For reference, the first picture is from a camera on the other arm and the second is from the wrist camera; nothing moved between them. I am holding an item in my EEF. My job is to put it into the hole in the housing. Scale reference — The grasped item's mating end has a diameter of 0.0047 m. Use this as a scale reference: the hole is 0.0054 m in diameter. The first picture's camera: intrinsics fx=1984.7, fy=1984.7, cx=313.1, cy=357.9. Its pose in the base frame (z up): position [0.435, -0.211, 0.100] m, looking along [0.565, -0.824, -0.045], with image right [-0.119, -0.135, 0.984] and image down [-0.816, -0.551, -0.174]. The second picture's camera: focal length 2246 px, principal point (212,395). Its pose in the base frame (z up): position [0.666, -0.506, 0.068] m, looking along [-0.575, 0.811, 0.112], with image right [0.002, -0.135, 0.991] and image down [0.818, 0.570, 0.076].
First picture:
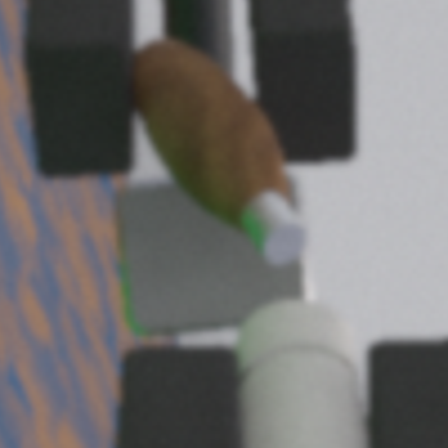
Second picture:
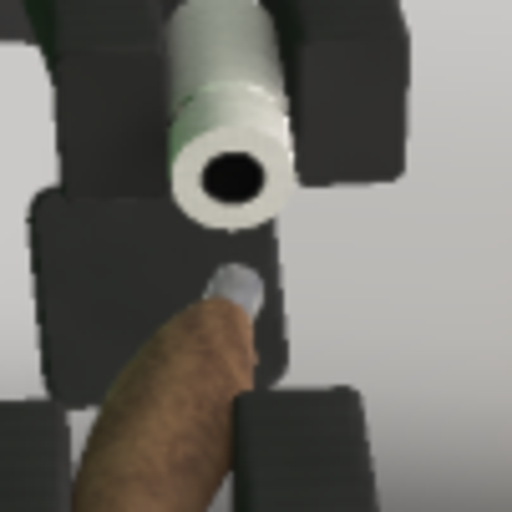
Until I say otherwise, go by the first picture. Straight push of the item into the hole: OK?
No. Tilt the item's tail end 19.7° right, pivoting on its tip. Shift the item 4.2 mm away from the camera. Then guide it straight in.
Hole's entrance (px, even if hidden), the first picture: (295,346)
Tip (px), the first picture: (286,244)
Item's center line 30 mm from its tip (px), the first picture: (172,83)
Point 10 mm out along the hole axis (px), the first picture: (288,279)
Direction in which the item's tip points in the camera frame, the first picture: [0.40, 0.59, -0.70]
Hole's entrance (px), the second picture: (233,178)
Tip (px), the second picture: (238,285)
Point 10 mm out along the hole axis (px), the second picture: (240,246)
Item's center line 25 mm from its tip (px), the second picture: (145,478)
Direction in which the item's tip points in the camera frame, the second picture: [0.29, -0.62, 0.72]
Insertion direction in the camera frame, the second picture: [-0.05, -0.64, 0.77]
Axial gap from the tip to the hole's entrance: 9.9 mm
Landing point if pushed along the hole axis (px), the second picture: (232,218)
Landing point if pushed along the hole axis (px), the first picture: (292,310)
